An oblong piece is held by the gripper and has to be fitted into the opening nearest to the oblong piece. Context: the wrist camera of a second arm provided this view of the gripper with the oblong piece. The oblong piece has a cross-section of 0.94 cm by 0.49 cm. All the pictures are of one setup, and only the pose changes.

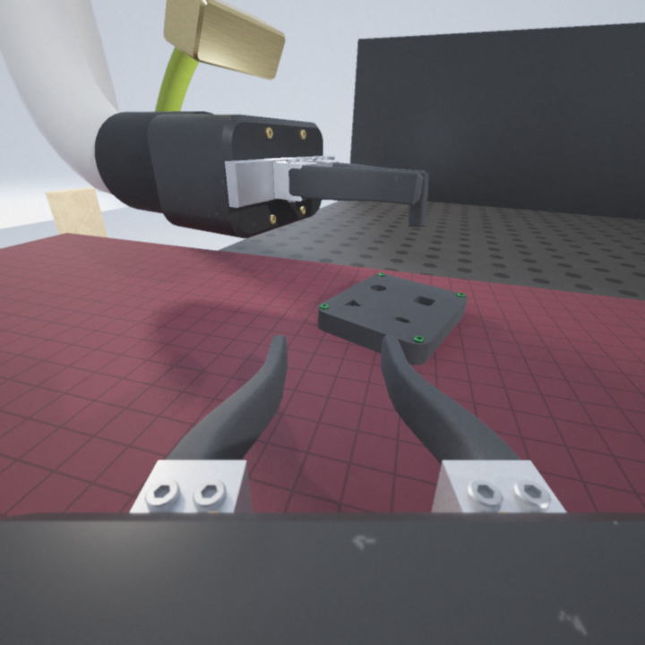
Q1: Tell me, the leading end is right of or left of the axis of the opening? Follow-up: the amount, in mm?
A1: left, 1 mm
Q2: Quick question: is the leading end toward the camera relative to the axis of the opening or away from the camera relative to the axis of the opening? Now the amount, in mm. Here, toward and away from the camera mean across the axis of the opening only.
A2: toward, 5 mm
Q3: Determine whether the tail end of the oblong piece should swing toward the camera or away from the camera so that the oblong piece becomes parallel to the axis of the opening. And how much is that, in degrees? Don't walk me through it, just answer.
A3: toward, 9 deg
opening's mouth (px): (402, 319)
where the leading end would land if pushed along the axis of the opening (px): (400, 322)
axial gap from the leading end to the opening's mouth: 56 mm

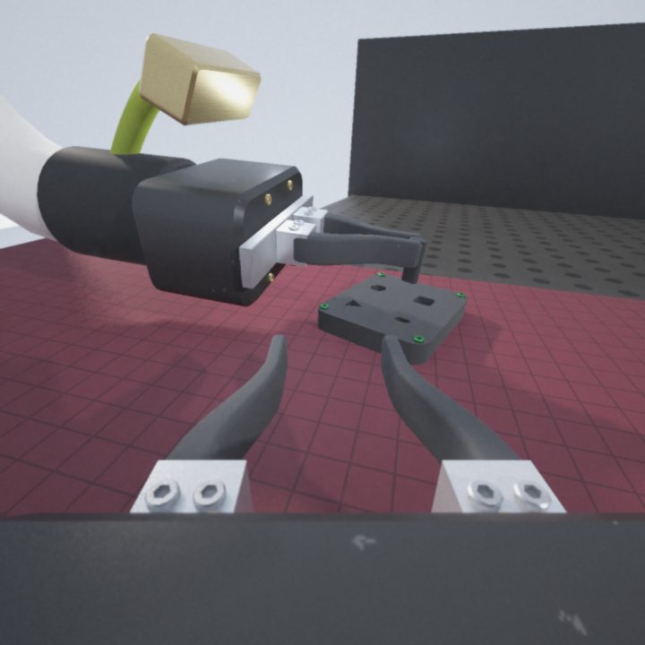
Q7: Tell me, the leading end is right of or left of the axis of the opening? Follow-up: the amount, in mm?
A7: 0 mm
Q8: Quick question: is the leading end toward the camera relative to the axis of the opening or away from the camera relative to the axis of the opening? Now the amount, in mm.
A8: 0 mm
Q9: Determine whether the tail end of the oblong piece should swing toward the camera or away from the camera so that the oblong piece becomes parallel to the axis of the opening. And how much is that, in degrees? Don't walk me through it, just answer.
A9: away, 6 deg
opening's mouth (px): (402, 319)
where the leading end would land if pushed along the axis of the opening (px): (402, 319)
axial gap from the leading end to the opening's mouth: 25 mm

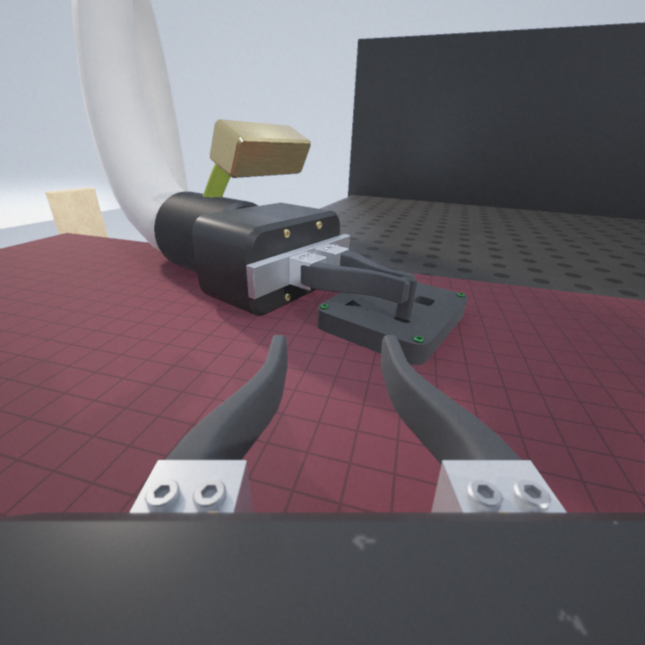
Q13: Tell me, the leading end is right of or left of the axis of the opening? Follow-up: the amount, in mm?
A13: 0 mm
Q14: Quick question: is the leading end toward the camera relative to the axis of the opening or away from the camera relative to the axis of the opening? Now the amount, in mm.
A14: 0 mm
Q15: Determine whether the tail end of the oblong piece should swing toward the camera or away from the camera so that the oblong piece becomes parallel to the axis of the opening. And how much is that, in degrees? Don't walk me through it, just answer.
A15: 0 deg
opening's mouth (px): (402, 319)
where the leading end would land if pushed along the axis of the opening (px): (402, 319)
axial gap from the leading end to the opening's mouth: 2 mm

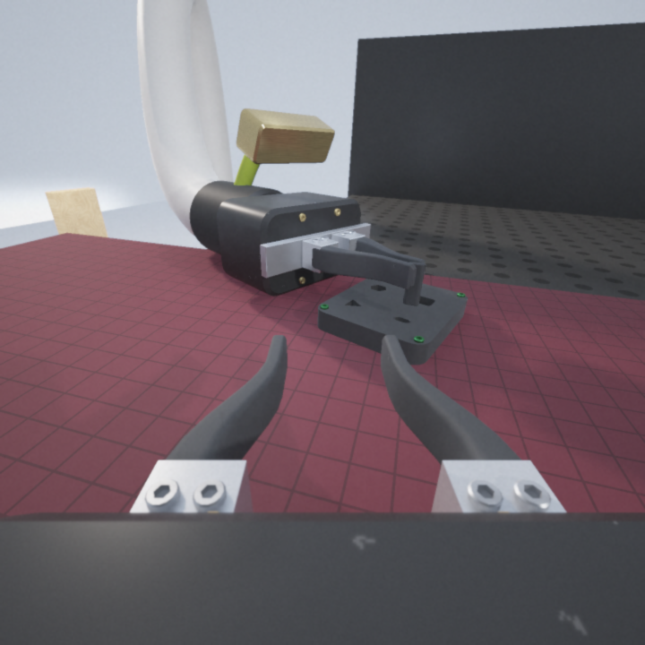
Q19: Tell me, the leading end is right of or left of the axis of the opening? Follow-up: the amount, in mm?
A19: right, 3 mm
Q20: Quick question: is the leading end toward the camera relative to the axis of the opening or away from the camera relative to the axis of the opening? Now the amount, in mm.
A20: away, 3 mm
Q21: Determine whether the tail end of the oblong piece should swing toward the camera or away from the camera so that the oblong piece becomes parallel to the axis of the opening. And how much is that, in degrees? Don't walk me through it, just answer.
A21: toward, 4 deg
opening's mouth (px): (402, 319)
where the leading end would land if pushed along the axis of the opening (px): (408, 318)
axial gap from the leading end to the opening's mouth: 9 mm

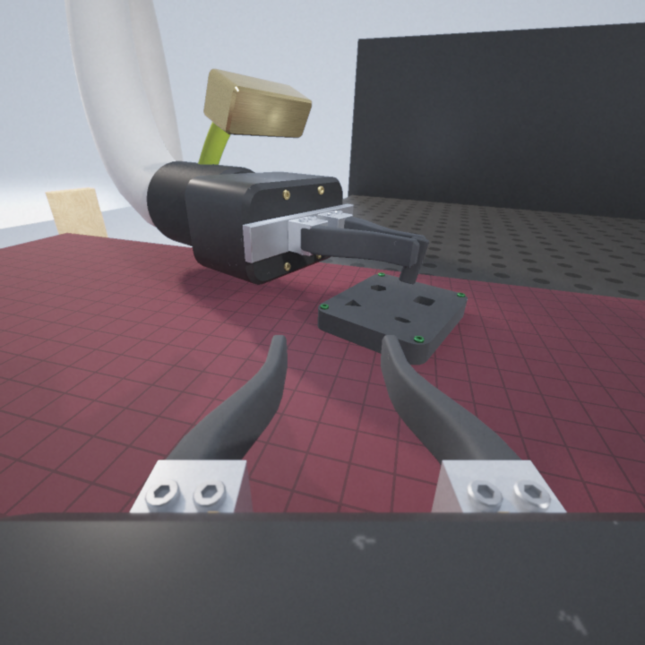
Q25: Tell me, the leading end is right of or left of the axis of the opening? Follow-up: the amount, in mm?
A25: left, 1 mm
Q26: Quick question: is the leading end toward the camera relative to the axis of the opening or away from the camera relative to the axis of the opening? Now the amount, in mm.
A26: toward, 3 mm
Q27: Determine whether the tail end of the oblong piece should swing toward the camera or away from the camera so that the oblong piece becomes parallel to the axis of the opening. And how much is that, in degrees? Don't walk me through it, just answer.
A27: away, 1 deg
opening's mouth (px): (402, 319)
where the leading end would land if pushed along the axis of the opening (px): (400, 321)
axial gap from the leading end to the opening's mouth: 25 mm

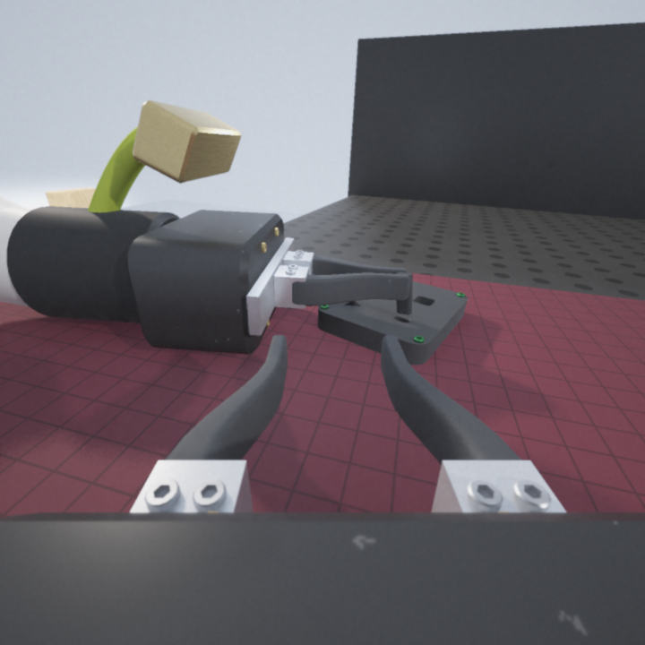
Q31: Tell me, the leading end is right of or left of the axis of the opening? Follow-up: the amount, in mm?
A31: 0 mm
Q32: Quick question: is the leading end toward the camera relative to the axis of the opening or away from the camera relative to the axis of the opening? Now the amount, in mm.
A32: away, 2 mm
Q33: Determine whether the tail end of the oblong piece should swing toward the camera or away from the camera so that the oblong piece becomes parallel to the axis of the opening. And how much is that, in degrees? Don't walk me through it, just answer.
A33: away, 3 deg
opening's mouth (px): (402, 319)
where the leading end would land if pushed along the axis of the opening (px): (403, 318)
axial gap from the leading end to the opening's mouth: 4 mm
